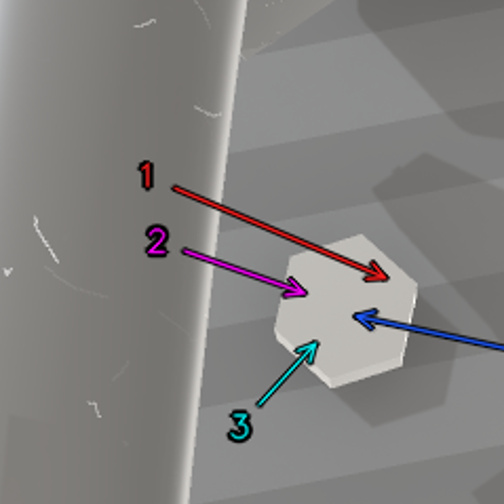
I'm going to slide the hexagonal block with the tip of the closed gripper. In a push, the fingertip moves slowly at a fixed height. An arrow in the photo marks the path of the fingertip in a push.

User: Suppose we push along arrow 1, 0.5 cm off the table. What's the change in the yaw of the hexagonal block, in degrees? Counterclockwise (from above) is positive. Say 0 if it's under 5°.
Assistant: -35
